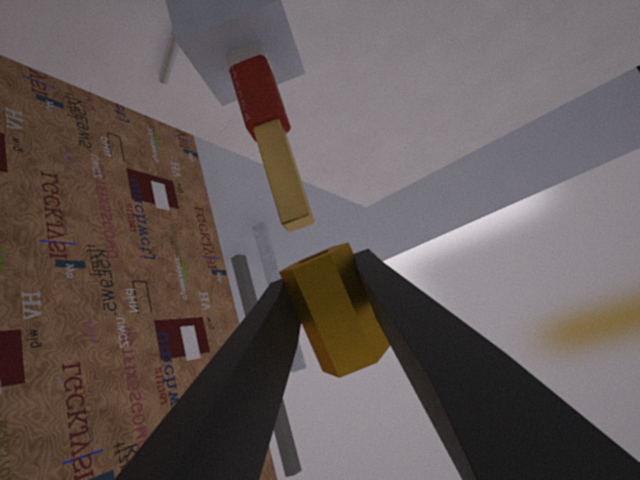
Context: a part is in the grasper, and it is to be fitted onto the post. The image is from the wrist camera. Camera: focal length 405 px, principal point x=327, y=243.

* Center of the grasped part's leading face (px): x=313, y=256
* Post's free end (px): x=299, y=224
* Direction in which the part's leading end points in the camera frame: [-0.39, -0.92, -0.06]
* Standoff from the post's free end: 12.0 mm
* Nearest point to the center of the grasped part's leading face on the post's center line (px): x=309, y=259
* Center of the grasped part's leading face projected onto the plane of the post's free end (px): x=302, y=221
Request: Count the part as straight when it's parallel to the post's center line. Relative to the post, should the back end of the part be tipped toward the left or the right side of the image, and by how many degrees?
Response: Toward the left side, 6.0 degrees
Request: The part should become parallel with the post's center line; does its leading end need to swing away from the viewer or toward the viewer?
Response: Away
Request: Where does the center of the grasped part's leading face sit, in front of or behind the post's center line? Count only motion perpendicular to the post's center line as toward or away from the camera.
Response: In front
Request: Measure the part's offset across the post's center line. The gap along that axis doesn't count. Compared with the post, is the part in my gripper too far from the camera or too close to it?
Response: It's too close to the camera.
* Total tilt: 20.7 degrees
